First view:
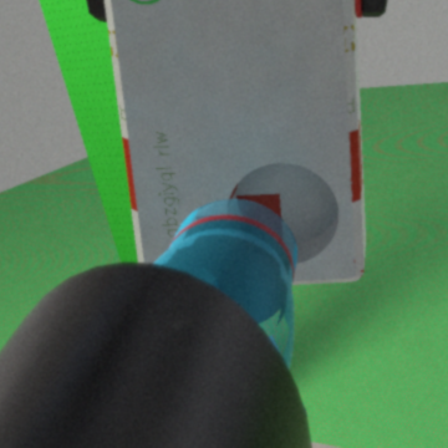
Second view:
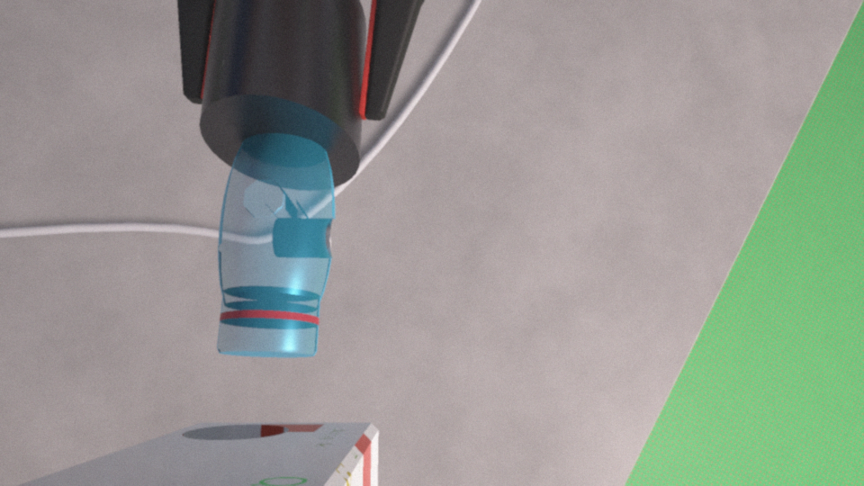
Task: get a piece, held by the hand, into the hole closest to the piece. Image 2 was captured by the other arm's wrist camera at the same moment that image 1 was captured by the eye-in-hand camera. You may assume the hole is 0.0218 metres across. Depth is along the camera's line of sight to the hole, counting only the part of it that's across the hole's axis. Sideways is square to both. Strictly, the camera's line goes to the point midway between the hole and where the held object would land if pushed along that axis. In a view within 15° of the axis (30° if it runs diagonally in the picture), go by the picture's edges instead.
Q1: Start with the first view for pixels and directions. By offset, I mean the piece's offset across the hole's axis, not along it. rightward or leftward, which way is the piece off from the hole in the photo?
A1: leftward

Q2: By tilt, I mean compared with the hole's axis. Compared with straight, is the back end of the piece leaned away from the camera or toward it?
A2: Away from the camera

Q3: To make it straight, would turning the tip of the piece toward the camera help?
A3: No

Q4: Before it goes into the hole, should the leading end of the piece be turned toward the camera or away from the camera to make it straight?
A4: away
